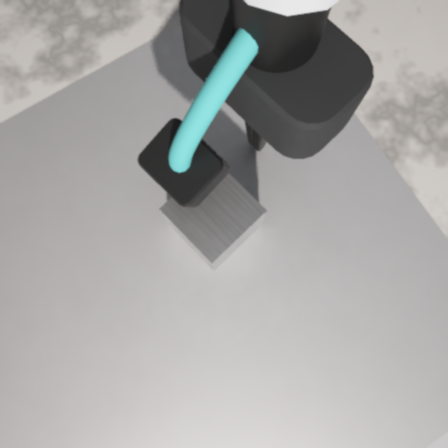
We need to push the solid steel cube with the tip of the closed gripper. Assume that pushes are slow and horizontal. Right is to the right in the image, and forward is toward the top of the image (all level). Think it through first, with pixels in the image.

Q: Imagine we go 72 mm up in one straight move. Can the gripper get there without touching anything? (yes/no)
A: Path of the gripper's tip: (256, 144) to (262, 106)
Height above the table: 4 mm to 76 mm
Nothing is in the way.
Answer: yes
